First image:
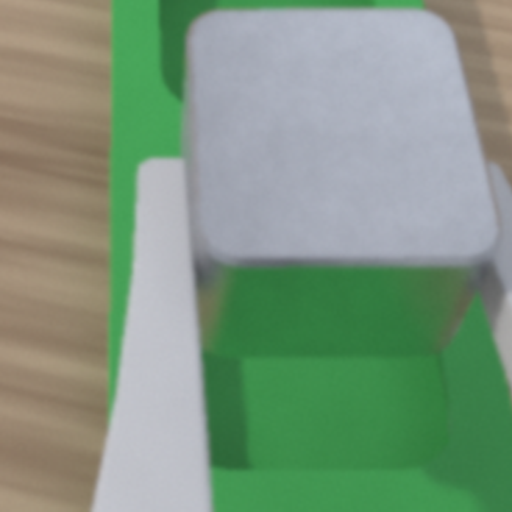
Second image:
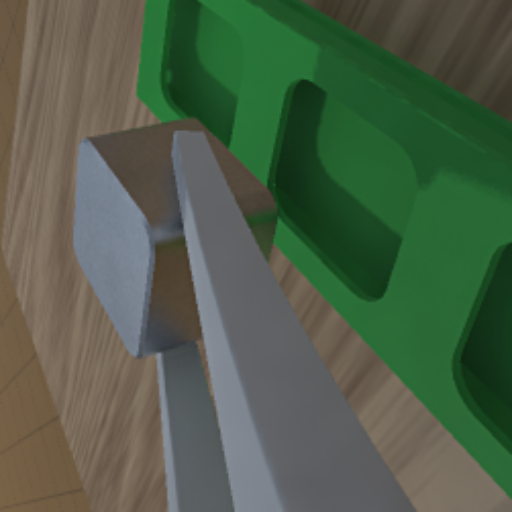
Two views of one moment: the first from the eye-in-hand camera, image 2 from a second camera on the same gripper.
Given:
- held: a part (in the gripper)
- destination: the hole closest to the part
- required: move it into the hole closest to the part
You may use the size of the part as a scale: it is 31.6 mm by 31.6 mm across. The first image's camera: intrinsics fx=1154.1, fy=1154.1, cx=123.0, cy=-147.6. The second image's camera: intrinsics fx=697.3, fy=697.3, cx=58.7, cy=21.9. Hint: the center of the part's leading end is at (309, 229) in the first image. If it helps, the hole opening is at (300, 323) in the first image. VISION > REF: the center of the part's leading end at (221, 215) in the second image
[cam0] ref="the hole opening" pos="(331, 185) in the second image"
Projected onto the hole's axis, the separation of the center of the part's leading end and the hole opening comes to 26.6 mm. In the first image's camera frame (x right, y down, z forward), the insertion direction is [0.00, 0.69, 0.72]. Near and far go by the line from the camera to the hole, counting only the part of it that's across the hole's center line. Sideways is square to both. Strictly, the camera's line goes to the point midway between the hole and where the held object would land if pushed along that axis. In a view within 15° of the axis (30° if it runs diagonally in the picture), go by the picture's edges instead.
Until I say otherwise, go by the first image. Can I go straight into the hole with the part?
Yes. It's lined up and straight, so guide it straight in.
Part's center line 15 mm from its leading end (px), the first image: (323, 171)
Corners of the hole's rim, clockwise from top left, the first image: (163, 198), (411, 198), (462, 469), (170, 469)
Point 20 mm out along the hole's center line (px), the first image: (317, 261)
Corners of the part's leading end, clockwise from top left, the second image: (190, 112), (281, 201), (254, 327), (175, 225)
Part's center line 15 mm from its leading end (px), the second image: (155, 232)
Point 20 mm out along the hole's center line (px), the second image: (253, 205)
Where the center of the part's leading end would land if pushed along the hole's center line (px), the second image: (326, 188)
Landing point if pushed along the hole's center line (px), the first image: (288, 315)
